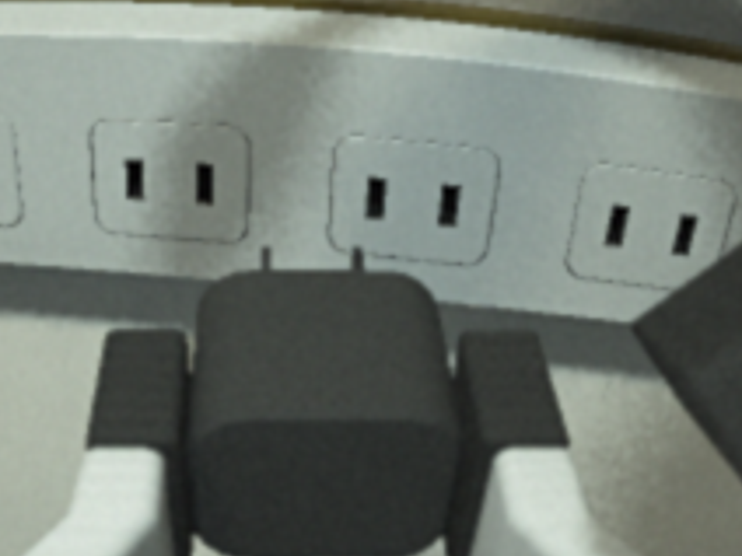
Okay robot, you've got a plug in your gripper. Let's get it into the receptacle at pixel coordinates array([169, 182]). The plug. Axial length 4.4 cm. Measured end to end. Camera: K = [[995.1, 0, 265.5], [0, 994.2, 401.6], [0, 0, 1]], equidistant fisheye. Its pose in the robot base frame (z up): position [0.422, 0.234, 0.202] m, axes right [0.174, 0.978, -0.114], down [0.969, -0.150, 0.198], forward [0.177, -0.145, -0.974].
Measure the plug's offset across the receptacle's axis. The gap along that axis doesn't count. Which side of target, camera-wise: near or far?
Near.
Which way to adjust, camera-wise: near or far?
Far.
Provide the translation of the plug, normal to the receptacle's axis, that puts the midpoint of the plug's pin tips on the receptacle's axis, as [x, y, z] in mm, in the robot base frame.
[-3.6, -28.1, -1.7]
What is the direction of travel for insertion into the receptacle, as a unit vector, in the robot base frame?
[-0.41, 0.11, -0.91]
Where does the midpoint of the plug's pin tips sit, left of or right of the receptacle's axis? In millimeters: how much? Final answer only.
right, 25.4 mm
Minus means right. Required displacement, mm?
25.4 mm
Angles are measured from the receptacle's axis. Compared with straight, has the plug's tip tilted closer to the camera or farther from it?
Closer to the camera.
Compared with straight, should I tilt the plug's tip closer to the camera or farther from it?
Farther from the camera.
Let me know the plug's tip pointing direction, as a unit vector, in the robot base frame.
[-0.53, 0.00, -0.85]
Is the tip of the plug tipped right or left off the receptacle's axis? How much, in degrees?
left, 10°
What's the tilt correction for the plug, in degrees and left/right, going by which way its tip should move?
10° right
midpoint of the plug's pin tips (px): [310, 262]
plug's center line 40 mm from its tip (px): [322, 468]
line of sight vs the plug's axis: 35°
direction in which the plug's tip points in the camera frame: [0.00, -0.68, 0.73]
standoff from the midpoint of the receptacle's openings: 32.7 mm
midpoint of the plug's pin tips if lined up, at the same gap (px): [121, 270]
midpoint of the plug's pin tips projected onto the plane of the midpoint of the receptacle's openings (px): [329, 172]
